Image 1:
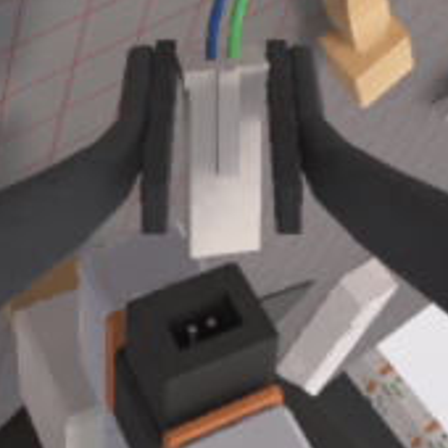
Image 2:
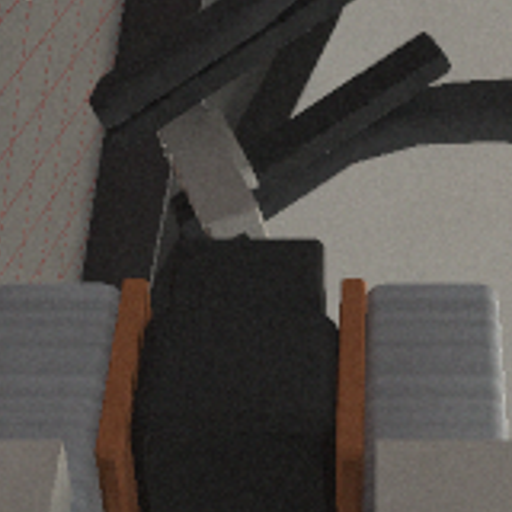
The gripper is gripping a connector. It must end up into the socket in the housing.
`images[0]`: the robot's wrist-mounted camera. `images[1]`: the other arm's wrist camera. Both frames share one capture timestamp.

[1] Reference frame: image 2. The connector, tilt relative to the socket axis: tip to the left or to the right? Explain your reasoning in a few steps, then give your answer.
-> Tip at x=246, y=250
20 mm back along its center line: x=194, y=149
If it were straight, that would be at x=257, y=125
The difference has a component of 60.9 px to the left
At about 10.21 px/mm, that's 60.9 / 10.21 = 6.0 mm
Its back end leans asin(6.0 / 20) = 17° that way, so its tip points to the right
=> right
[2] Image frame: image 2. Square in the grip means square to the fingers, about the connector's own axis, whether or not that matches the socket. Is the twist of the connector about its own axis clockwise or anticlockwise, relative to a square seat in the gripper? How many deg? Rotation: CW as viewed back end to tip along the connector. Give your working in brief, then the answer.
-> Across its tip, its midline runs from x=220, y=261 to x=271, y=239
Square in the fingers, that would run from x=223, y=266 to x=269, y=235
So it's rolled about 12° anticlockwise
=> 12° anticlockwise
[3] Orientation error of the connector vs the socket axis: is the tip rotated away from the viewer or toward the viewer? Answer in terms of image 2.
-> toward
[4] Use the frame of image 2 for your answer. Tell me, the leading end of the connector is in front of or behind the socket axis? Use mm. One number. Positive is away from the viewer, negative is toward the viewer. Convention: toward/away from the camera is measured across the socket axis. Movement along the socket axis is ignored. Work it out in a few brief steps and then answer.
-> Image 2: tip at x=246, y=250, socket at x=254, y=307
Image 1: tip at x=221, y=243, socket at x=202, y=318
Let g be the gap along the axis, d the offset away from image 2's camera, and s the offset to the right in image 2
s ≈ -1.1 mm
In image 2 it looks 5.0 mm out along the axis: 0.64 g - 0.77 d = 5.0
In image 1 it looks 8.4 mm out along the axis: 0.57 g + 0.49 d - 0.66 s = 8.4
Solving: g = 11.1 mm, d = 2.7 mm
=> 2.7
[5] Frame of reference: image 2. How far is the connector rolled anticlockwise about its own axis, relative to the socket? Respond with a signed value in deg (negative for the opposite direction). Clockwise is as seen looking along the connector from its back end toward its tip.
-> -15
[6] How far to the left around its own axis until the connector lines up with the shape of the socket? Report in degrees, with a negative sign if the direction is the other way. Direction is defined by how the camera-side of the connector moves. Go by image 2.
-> -15
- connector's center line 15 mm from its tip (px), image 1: x=221, y=128
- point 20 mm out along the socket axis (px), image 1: x=210, y=210
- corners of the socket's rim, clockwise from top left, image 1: x=159, y=312, x=224, y=287, x=245, y=324, x=179, y=351
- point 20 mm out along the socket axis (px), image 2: x=265, y=169
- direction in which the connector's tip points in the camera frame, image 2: [0.31, 0.57, -0.76]
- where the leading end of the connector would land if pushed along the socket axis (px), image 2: x=238, y=330
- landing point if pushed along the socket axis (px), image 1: x=216, y=301
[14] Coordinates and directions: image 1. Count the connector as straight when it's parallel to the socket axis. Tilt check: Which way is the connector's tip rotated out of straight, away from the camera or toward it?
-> The tip is rotated 19° toward the camera.
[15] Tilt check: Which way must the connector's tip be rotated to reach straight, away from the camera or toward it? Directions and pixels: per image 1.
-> The tip must be rotated 19° away from the camera.
